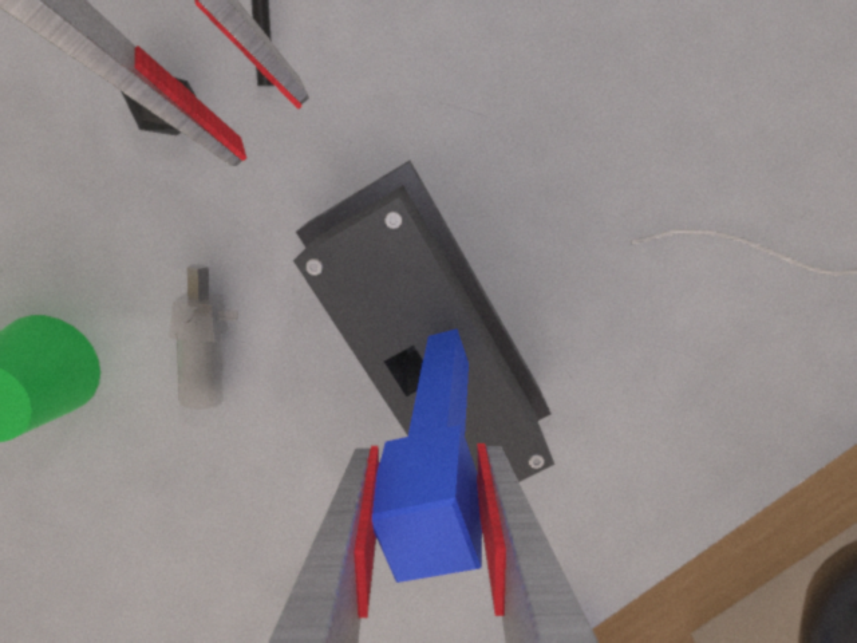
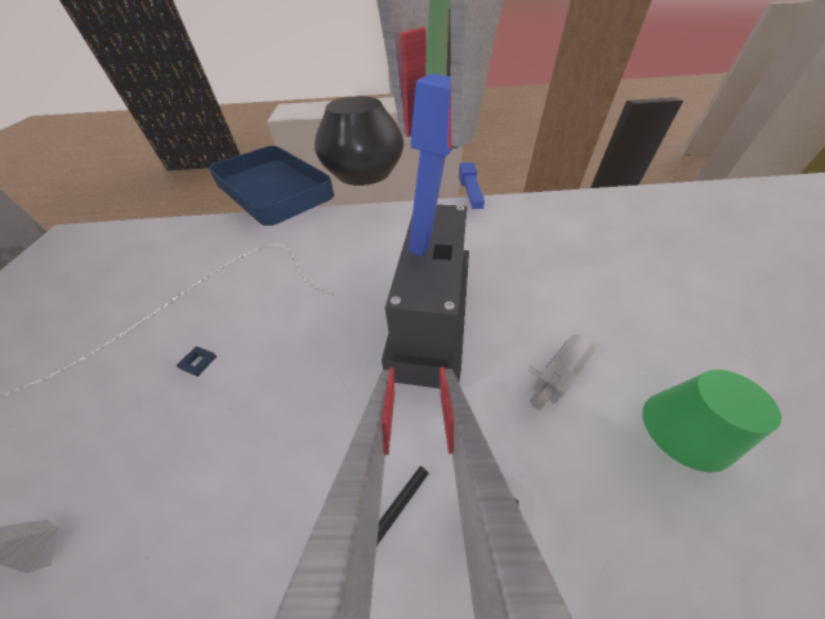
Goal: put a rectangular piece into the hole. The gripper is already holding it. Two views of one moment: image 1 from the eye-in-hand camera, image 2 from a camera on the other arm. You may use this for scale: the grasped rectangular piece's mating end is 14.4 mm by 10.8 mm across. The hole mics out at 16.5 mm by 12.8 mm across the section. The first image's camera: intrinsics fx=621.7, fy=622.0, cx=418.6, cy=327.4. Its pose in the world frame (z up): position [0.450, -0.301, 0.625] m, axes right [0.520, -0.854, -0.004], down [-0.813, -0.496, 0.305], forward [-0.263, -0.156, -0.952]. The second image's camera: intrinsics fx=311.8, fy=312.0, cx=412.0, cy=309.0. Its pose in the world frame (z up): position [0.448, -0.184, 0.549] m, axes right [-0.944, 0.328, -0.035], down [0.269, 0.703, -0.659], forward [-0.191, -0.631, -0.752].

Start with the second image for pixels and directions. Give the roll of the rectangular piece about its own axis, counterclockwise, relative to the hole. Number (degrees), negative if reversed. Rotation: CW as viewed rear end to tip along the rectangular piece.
-12
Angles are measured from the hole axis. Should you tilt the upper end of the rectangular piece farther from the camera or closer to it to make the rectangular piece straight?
closer
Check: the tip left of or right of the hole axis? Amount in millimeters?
left, 17 mm
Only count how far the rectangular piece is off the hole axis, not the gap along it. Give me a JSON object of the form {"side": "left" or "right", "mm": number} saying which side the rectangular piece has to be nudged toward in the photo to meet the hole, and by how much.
{"side": "right", "mm": 17}
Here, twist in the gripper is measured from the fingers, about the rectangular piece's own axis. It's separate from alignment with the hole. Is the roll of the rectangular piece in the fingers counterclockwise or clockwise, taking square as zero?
counterclockwise
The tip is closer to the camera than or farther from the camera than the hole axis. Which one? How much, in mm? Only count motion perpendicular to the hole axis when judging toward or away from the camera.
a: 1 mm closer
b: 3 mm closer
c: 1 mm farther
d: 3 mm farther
c
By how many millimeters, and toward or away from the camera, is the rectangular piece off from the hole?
1 mm away from the camera.
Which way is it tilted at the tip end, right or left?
left
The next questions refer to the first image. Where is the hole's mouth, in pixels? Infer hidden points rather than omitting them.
(409, 371)
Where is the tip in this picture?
(448, 349)
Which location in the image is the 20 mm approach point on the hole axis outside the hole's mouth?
(408, 393)
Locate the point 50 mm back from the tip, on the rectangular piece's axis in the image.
(439, 426)
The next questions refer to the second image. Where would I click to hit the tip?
(418, 249)
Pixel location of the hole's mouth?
(442, 252)
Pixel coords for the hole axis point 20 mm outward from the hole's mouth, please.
(443, 227)
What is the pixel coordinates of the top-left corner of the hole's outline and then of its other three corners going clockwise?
(434, 244), (452, 245), (451, 260), (432, 258)
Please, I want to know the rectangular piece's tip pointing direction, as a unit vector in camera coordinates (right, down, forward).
[-0.11, 0.67, 0.73]
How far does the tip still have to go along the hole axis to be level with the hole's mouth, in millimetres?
1 mm
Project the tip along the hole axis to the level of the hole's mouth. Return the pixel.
(418, 250)
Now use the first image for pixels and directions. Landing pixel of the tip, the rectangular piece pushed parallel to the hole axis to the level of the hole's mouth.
(448, 348)
